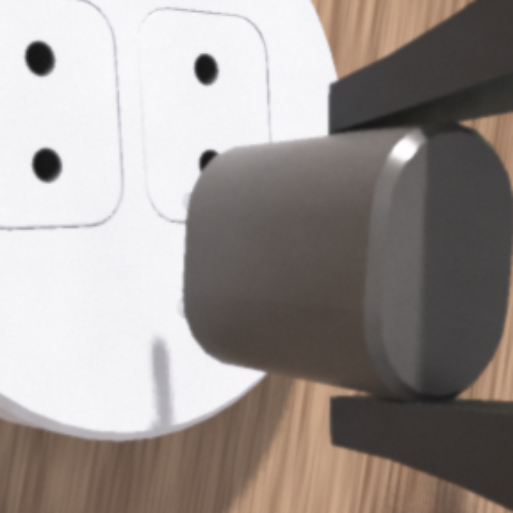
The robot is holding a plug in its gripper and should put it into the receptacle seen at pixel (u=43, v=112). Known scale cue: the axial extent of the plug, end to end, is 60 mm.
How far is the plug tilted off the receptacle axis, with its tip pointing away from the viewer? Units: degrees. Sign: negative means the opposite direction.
+4.5

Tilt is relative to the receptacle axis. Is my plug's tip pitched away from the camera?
Yes.

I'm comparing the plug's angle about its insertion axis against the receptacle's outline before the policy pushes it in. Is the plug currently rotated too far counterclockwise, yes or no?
No.

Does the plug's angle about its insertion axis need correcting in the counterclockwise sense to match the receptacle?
Yes.

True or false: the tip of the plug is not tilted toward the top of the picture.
False

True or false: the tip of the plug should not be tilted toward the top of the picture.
True

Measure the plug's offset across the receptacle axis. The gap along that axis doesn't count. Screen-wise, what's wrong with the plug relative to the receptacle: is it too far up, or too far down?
It's too far down on the screen.

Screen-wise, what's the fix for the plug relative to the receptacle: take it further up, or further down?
Take it further up on the screen.

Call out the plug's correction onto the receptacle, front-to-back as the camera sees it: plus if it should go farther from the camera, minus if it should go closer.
-16.3 mm

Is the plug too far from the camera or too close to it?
Too far from the camera, by 16.3 mm.
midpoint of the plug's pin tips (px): (187, 254)
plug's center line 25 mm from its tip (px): (275, 258)
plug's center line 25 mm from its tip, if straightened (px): (284, 248)
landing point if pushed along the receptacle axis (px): (142, 257)
